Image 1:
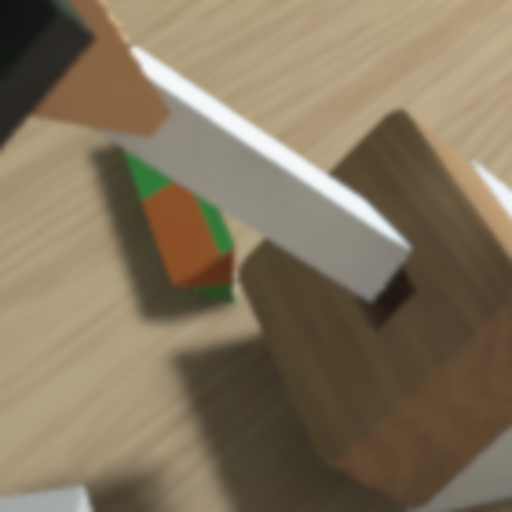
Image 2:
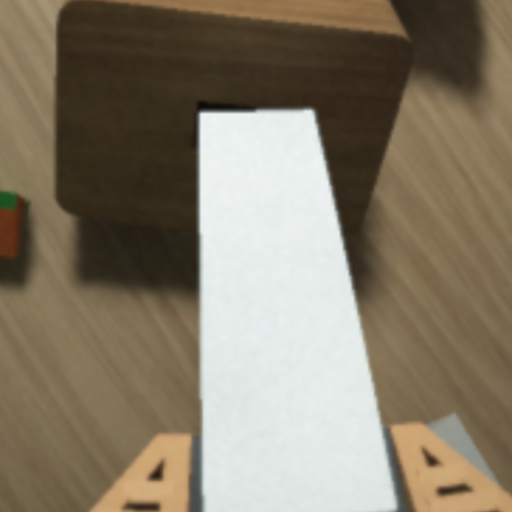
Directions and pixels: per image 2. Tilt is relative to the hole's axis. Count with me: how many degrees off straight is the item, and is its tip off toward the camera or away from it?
2 degrees, toward the camera.

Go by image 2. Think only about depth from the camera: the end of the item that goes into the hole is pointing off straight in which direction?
Toward the camera

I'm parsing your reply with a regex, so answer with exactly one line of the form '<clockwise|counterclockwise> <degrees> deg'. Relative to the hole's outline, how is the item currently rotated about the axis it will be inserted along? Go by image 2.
counterclockwise 8 deg

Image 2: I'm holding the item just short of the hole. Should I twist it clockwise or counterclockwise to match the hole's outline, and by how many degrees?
Clockwise, 8 degrees.

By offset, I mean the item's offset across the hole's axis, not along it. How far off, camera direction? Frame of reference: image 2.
4.3 mm too close to the camera.

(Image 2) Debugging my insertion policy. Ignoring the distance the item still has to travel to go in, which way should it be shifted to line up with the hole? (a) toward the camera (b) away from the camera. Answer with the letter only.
b

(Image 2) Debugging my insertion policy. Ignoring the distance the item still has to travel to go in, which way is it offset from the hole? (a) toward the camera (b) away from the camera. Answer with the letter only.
a

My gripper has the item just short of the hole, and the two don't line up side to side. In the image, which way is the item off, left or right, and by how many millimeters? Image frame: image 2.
Right, 1.8 mm

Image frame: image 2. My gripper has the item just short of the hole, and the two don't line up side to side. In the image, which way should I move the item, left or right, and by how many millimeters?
Left, 1.8 mm
